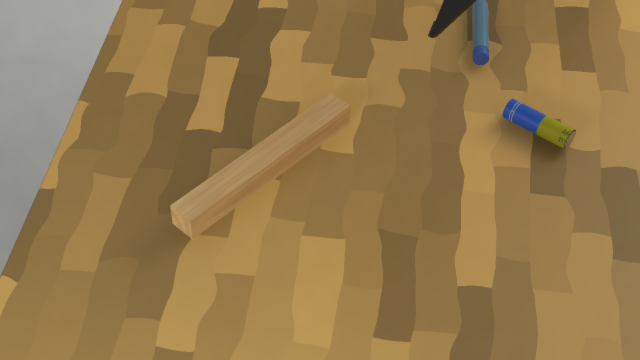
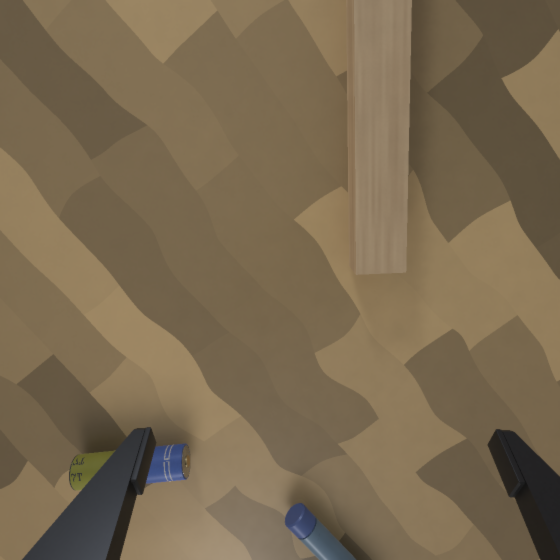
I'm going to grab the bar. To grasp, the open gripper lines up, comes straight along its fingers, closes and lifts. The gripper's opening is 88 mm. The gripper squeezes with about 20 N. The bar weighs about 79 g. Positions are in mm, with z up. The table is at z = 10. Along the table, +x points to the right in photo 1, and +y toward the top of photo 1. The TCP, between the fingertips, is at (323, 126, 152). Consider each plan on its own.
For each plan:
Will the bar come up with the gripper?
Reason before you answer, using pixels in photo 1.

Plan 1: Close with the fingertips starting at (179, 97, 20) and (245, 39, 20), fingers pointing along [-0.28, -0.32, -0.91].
Open fingertips: (233, 141) and (301, 187)
Their height above the table: 10 mm
Way in: clear.
The fingers overlap it by 17 mm from their tips.
Width at the pads: 26 mm
Once gripped, the pads press on it head-on.
Weight: about 79 g
Center of mass: (265, 162)
The pads can hold that.
Answer: Yes.

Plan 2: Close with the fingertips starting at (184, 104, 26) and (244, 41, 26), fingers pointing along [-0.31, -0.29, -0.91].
Open fingertips: (237, 131) and (300, 180)
Their height above the table: 16 mm
Way in: clear.
The fingers overlap it by 10 mm from their tips.
Width at the pads: 26 mm
Once gripped, the pads press on it head-on.
Weight: about 79 g
Center of mass: (265, 162)
The pads can hold that.
Answer: Yes.

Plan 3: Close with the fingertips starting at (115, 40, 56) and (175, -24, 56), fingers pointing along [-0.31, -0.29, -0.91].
Open fingertips: (153, 156) and (217, 211)
Their height above the table: 46 mm
Way in: clear.
Between the pads: nothing. They close 23 mm short of it.
Answer: No.

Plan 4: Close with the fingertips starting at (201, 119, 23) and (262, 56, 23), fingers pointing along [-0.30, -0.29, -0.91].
Open fingertips: (257, 123) and (320, 171)
Their height above the table: 13 mm
Way in: clear.
The fingers overlap it by 15 mm from their tips.
Width at the pads: 26 mm
Once gripped, the pads press on it head-on.
Weight: about 79 g
Center of mass: (265, 162)
The pads can hold that.
Answer: Yes.

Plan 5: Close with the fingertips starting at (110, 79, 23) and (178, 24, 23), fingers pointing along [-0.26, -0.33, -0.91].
Open fingertips: (157, 151) and (227, 195)
Their height above the table: 13 mm
Way in: a finger hits the bar at (234, 182).
Answer: No.

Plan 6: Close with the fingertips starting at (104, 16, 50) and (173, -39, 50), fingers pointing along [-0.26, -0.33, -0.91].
Open fingertips: (139, 180) and (213, 229)
Their height above the table: 40 mm
Way in: clear.
Between the pads: nothing. They close 33 mm to the side of it.
Answer: No.
